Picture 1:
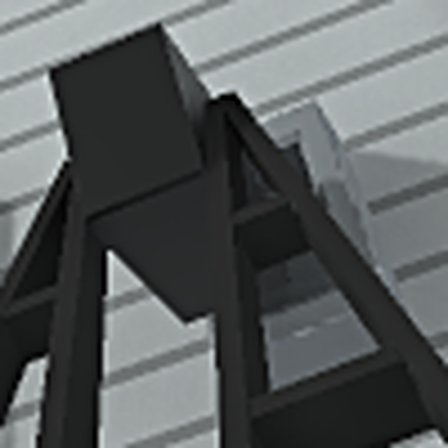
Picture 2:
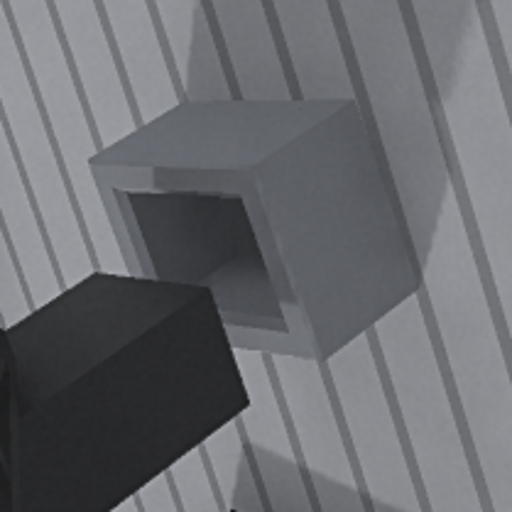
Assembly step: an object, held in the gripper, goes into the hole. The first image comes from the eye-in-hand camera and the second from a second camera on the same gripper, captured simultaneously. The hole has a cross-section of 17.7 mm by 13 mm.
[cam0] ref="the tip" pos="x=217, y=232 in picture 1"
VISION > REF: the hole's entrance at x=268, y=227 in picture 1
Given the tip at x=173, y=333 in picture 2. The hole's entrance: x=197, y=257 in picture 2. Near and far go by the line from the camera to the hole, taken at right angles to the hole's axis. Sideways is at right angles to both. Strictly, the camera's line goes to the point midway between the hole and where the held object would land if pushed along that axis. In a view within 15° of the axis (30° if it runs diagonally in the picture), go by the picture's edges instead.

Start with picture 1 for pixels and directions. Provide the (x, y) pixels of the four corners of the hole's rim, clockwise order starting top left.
x=195, y=180, x=296, y=138, x=347, y=277, x=240, y=321

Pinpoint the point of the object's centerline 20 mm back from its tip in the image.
x=159, y=163

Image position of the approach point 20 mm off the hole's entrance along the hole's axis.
x=217, y=159

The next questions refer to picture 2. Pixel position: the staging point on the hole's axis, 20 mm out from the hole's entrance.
x=50, y=356

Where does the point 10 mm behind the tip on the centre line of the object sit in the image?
x=100, y=385

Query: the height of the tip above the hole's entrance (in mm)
6.9 mm

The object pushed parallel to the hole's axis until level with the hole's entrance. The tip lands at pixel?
x=221, y=300

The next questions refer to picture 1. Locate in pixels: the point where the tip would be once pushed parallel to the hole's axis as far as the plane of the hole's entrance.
x=235, y=253

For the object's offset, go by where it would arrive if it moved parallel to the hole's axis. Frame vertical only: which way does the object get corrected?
Toward the top

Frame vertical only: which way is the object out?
Toward the bottom
